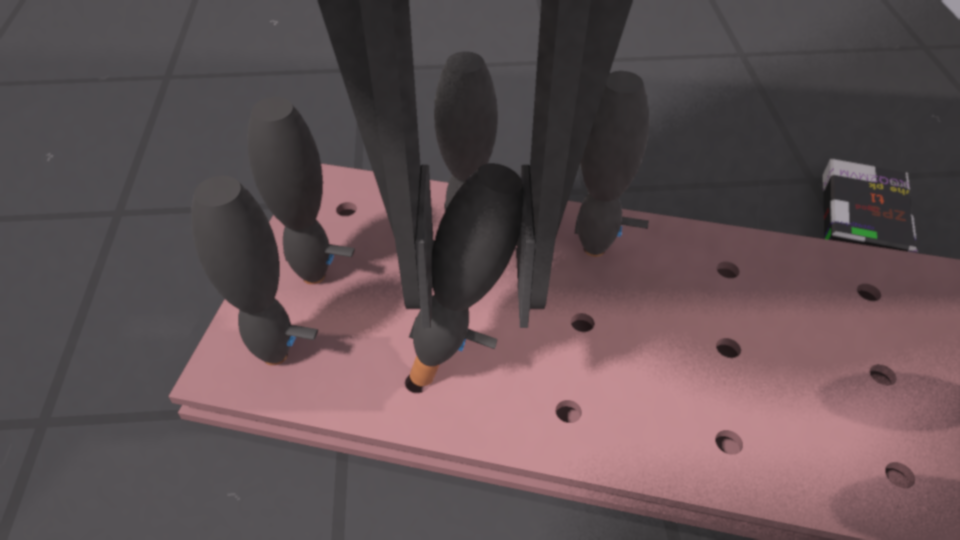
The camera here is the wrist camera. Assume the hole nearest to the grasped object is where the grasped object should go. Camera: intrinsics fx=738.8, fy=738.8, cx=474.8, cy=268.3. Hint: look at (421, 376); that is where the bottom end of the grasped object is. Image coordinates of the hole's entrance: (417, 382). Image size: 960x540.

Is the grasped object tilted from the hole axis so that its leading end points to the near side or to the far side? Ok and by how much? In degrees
2° to the near side
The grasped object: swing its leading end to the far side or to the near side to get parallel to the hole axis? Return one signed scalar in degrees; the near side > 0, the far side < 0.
-2
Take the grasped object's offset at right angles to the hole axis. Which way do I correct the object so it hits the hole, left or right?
left
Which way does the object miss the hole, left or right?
right
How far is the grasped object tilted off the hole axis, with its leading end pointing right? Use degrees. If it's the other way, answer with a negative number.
-17
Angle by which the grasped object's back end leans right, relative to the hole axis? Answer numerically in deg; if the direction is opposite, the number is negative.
17
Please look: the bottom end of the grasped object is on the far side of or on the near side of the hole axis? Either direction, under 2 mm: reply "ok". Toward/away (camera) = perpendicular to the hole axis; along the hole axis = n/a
ok
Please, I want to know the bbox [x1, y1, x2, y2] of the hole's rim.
[404, 371, 430, 393]
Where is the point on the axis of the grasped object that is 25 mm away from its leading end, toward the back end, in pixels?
(455, 291)
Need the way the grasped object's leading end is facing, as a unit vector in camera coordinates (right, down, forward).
[-0.28, 0.68, 0.67]
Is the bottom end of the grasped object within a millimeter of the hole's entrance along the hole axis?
yes
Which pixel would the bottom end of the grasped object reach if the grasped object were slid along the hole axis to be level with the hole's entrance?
(421, 378)
